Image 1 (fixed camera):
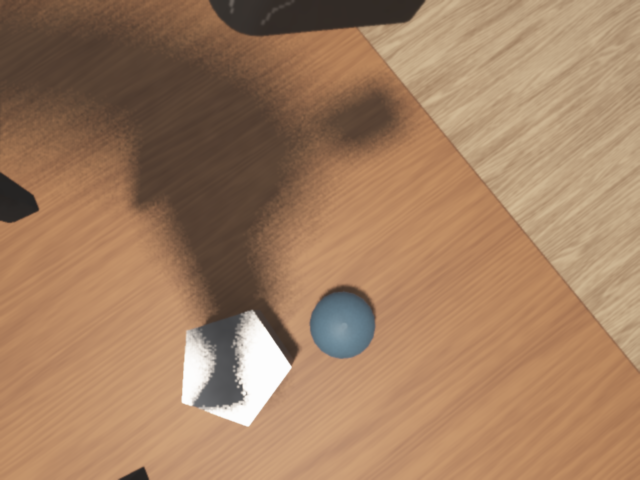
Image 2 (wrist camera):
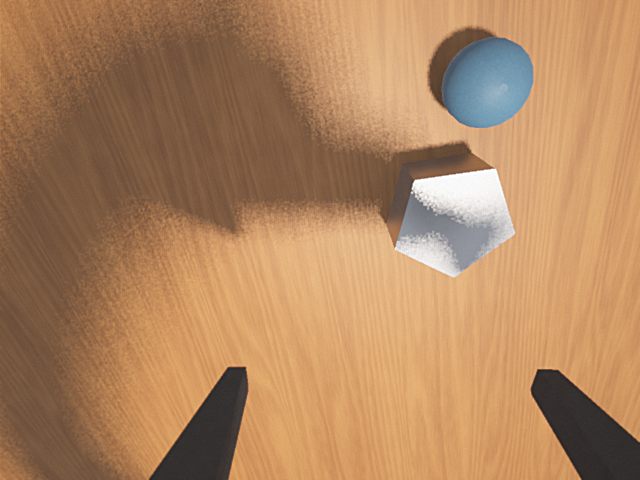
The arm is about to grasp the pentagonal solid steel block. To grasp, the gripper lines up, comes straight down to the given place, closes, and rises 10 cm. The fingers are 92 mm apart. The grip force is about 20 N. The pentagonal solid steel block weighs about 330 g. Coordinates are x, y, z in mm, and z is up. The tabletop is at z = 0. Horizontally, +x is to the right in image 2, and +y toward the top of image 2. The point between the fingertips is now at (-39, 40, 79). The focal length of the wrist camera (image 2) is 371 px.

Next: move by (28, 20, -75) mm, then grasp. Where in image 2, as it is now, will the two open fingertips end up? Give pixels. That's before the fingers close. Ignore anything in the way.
(332, 225) and (526, 226)

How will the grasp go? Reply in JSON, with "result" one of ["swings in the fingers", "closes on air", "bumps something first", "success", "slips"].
{"result": "success"}

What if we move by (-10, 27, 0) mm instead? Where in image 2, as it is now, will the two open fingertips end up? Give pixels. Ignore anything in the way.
(203, 308) and (522, 310)
